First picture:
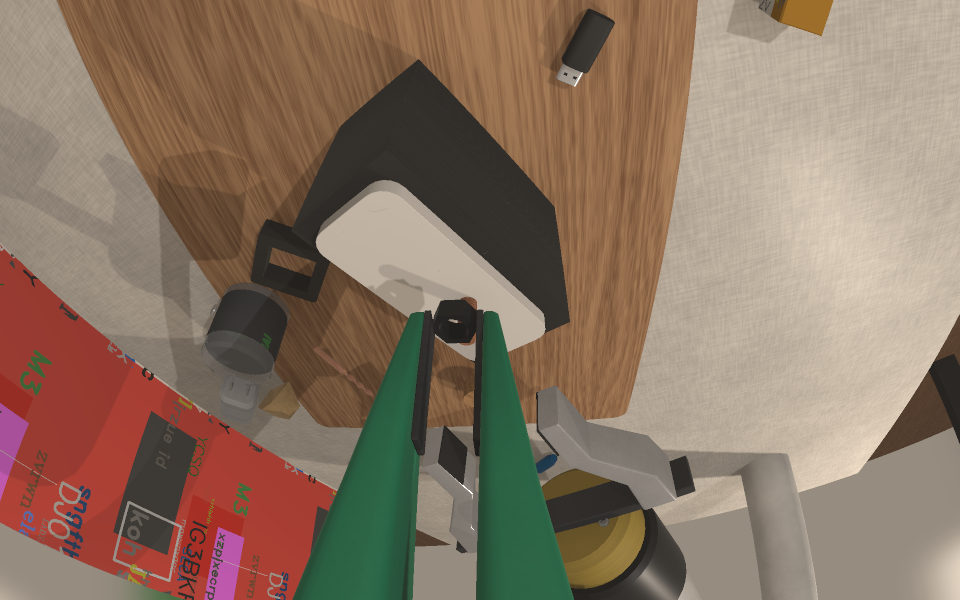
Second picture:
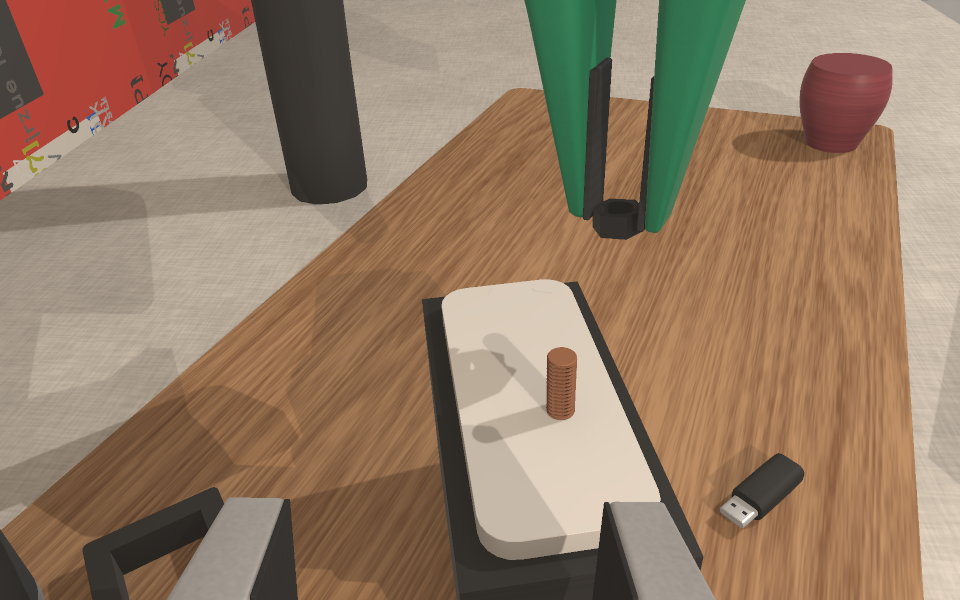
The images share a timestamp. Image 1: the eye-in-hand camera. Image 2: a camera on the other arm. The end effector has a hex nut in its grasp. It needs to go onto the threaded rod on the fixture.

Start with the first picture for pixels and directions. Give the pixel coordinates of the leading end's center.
[457, 313]
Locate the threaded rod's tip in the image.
[466, 340]
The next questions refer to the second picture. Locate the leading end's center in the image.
[618, 230]
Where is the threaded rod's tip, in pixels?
[562, 355]
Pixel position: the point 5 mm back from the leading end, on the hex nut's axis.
[618, 208]
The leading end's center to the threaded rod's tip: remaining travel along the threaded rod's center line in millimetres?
13.3 mm
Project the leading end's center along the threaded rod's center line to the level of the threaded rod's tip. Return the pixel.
[614, 281]
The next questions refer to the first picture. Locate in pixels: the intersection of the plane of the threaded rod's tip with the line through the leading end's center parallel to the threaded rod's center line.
[459, 272]
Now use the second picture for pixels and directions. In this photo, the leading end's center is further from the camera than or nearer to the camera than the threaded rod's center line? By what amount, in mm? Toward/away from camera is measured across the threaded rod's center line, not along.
Further, 27.0 mm
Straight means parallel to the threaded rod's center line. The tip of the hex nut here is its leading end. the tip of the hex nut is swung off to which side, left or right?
right
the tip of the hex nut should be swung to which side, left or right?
left
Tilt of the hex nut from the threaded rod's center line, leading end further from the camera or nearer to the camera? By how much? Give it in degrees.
Nearer, 5°
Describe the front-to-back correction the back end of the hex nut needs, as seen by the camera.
Leaning toward the camera
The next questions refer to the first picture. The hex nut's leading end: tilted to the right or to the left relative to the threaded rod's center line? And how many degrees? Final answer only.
Right, 6°
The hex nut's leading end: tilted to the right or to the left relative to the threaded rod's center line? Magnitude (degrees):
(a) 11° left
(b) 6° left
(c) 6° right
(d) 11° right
c
